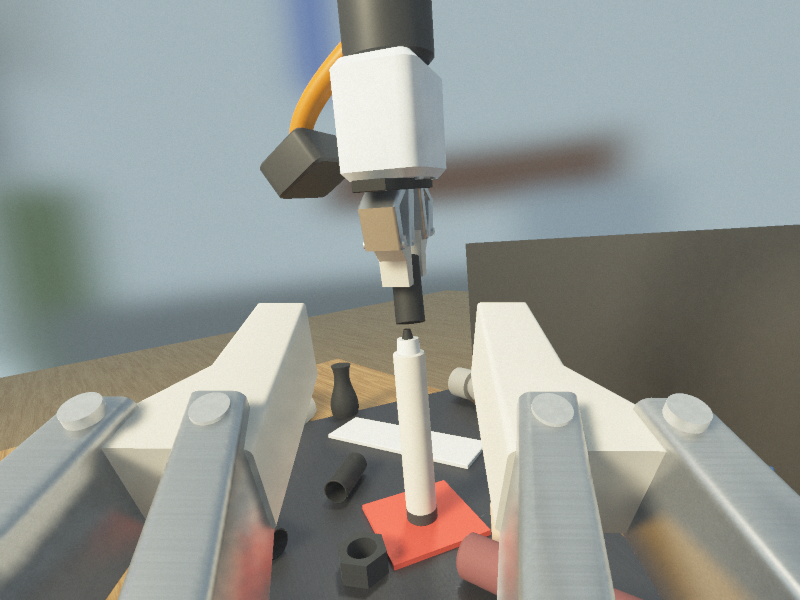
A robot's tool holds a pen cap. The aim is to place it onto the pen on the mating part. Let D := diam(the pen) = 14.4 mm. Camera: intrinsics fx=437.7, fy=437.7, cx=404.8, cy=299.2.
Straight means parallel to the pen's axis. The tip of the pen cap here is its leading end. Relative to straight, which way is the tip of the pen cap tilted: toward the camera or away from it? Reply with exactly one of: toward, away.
toward
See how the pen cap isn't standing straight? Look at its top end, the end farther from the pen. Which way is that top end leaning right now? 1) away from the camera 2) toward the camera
1
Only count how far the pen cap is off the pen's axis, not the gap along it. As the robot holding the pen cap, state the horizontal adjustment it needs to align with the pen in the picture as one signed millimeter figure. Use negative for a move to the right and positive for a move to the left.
+2.5 mm
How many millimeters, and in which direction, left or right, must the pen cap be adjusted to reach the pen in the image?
2.5 mm, left
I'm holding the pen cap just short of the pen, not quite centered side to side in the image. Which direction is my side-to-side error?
Rightward.
